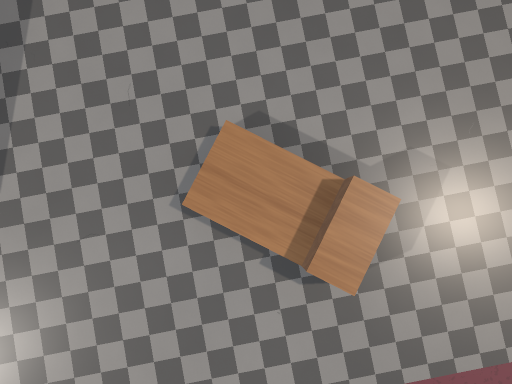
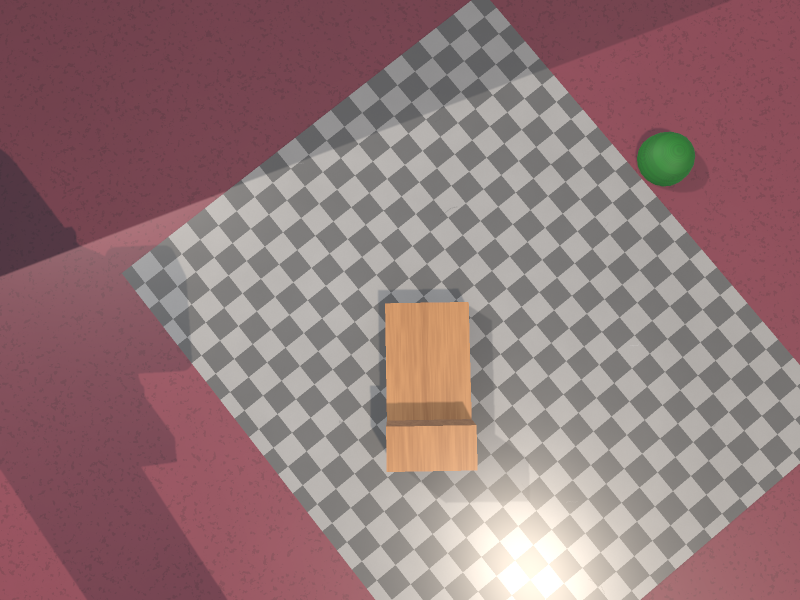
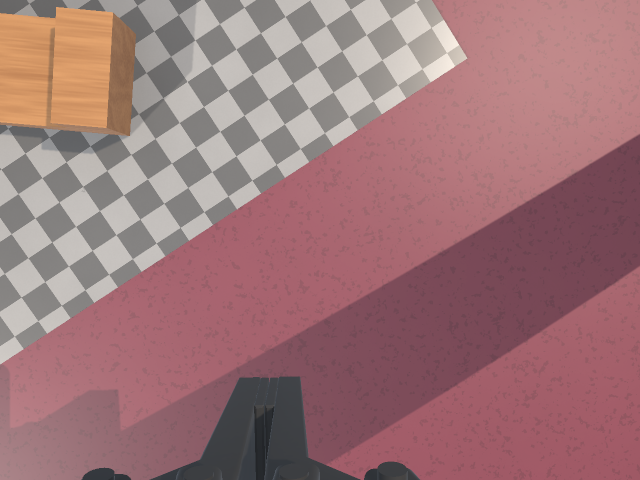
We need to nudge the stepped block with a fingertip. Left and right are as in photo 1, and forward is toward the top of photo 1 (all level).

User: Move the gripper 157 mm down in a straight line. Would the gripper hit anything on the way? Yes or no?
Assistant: No
